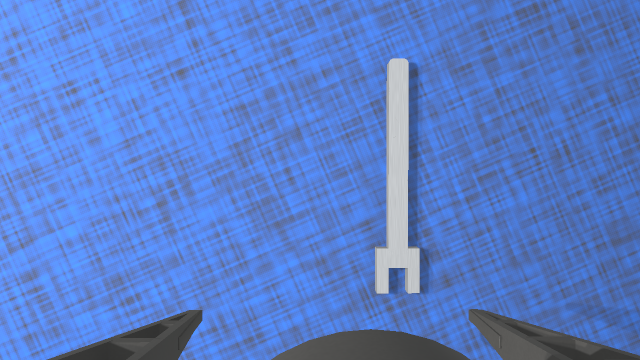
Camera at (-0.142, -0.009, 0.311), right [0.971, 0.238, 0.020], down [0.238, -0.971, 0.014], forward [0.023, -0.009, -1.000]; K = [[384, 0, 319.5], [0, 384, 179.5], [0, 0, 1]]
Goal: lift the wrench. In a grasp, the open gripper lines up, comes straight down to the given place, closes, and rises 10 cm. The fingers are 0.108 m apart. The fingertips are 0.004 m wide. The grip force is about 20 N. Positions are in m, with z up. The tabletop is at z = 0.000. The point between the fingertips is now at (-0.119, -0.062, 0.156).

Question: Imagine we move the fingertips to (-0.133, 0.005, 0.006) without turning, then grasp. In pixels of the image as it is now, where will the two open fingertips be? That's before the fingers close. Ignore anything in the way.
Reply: (260, 159) and (396, 160)

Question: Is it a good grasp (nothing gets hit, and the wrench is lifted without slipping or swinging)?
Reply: No

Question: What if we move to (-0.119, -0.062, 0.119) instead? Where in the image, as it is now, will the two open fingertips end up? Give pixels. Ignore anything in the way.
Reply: (223, 288) and (438, 287)

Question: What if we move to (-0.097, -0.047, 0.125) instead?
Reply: (272, 272) and (493, 272)

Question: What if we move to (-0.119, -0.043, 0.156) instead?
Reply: (213, 269) and (479, 269)

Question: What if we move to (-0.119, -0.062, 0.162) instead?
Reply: (198, 320) and (474, 319)
